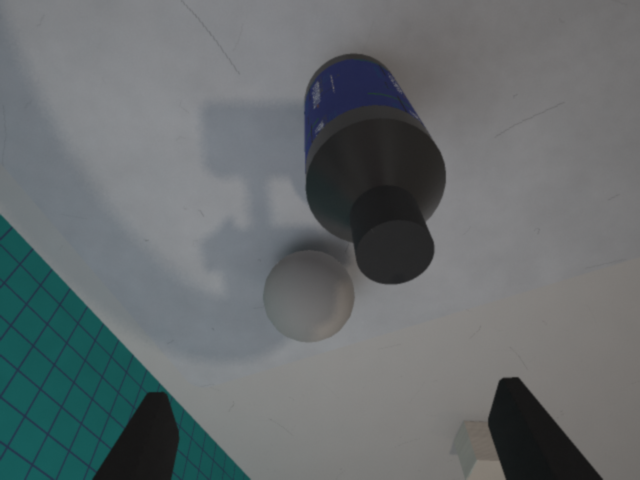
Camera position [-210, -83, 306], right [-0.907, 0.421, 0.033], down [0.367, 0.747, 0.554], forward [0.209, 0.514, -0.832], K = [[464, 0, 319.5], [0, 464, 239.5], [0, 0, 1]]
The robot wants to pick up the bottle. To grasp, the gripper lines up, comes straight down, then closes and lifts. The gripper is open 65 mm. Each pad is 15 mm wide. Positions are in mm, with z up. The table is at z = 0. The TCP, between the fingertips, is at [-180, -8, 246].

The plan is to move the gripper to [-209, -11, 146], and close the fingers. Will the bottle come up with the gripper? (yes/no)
no

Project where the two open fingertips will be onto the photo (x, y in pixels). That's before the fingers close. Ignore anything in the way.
[296, 148] and [472, 142]

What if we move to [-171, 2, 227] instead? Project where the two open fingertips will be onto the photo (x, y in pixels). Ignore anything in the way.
[183, 379] and [440, 369]

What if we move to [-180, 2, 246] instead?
[200, 439] and [504, 426]

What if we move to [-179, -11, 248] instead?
[155, 415] and [487, 401]

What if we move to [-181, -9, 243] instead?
[173, 395] and [487, 382]

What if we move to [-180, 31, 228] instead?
[269, 433] and [502, 423]

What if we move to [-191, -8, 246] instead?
[219, 397] and [547, 383]

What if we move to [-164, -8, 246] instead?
[106, 436] and [416, 423]
